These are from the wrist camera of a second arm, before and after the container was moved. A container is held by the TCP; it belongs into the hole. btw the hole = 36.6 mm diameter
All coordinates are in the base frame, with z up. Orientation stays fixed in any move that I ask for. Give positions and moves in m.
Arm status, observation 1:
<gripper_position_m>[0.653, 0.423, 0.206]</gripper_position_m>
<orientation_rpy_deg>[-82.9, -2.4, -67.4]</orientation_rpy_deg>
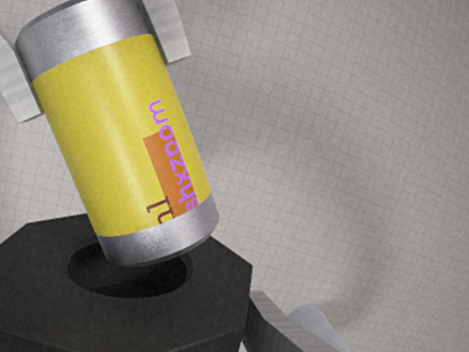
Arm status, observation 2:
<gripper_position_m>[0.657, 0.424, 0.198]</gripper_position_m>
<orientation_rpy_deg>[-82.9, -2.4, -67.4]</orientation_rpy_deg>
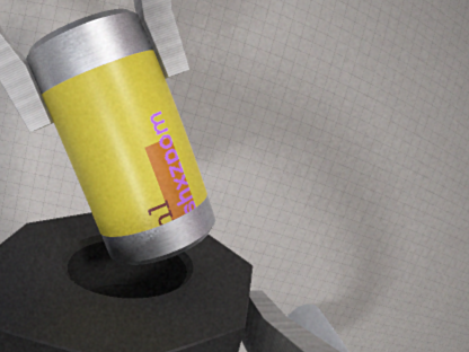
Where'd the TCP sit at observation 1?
[0.653, 0.423, 0.206]
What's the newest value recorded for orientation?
[-82.9, -2.4, -67.4]
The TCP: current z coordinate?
0.198 m
